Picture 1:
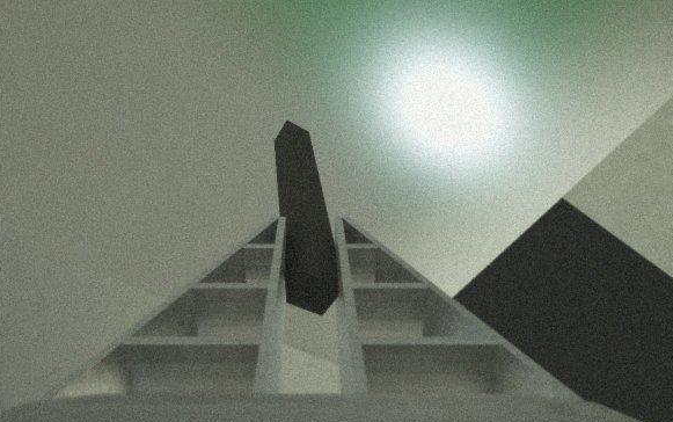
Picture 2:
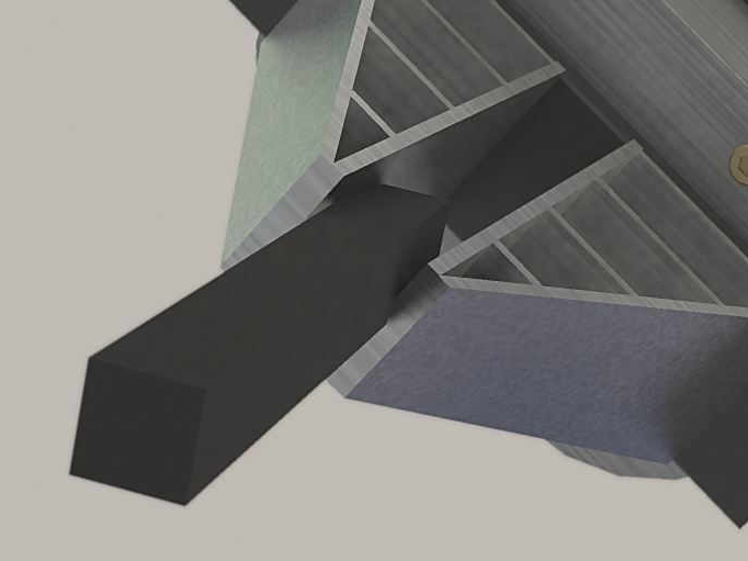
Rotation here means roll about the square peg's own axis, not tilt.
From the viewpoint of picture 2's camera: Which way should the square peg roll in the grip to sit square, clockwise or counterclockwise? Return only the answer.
Clockwise
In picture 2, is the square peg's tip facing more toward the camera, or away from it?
Toward
